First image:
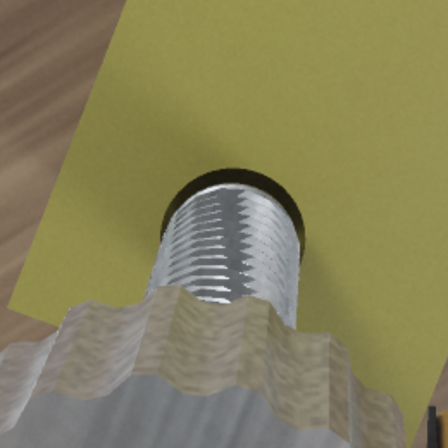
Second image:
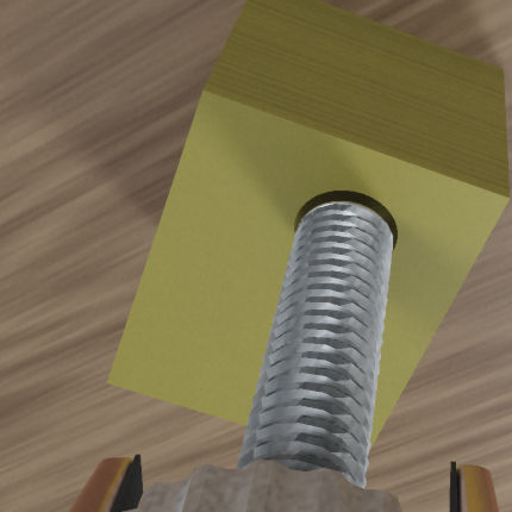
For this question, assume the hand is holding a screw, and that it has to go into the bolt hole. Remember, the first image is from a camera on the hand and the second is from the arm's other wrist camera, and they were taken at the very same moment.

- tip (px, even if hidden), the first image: [231, 247]
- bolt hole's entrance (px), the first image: [232, 239]
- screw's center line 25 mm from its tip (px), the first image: [217, 321]
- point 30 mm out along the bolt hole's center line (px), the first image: [216, 328]
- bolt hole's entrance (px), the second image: [345, 232]
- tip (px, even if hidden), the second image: [344, 237]
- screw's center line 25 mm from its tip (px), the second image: [328, 328]
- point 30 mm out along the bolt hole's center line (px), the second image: [325, 342]
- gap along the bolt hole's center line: 2.1 mm
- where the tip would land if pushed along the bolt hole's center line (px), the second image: [345, 230]
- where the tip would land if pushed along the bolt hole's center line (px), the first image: [232, 241]
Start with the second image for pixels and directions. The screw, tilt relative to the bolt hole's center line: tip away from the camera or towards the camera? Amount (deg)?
0 deg
